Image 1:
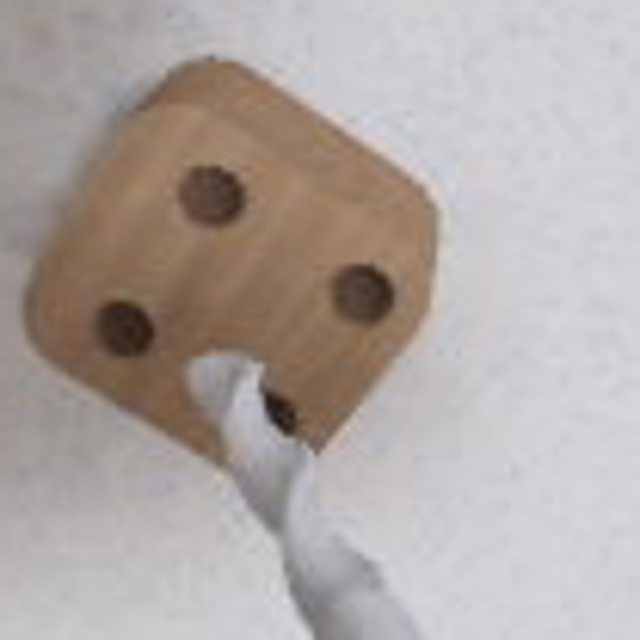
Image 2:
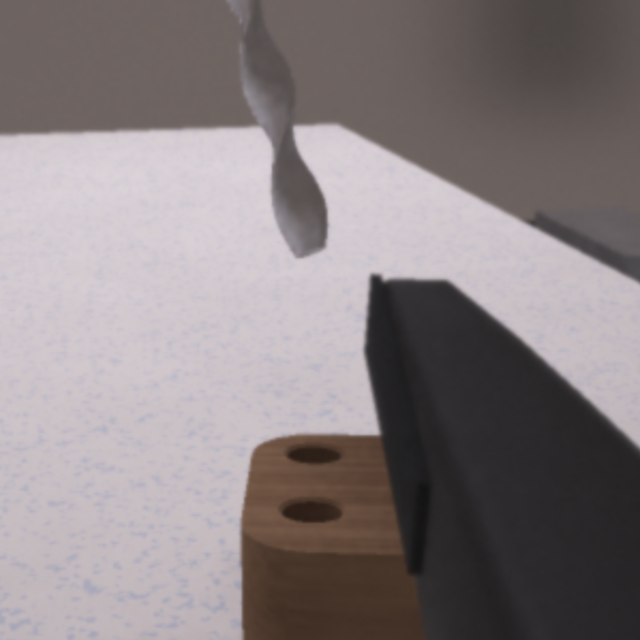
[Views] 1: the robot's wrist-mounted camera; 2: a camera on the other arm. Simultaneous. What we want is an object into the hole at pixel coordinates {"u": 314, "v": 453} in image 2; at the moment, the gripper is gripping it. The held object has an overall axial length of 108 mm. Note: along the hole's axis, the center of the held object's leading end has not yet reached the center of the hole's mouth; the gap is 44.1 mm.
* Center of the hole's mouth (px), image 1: (360, 296)
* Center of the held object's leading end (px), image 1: (221, 367)
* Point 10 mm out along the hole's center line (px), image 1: (353, 323)
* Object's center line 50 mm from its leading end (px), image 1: (330, 572)
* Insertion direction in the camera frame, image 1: [0.01, -0.60, 0.80]
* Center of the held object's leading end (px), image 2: (311, 252)
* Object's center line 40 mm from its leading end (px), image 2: (260, 51)
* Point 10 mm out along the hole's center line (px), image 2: (313, 403)
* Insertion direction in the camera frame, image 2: [0.02, 1.00, 0.07]
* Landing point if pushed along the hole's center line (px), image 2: (314, 484)
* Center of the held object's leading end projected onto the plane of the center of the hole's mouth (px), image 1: (272, 240)

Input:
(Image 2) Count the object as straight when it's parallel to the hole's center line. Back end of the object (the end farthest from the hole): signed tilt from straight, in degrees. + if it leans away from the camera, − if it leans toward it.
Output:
20°

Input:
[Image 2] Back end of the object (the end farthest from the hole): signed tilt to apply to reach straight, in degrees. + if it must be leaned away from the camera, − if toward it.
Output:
-20°

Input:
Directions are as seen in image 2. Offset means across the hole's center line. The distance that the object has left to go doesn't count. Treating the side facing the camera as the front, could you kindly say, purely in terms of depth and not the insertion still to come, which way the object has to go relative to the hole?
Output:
Toward the back

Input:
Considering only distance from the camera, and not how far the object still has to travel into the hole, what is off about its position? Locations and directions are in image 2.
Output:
It is too close to the camera
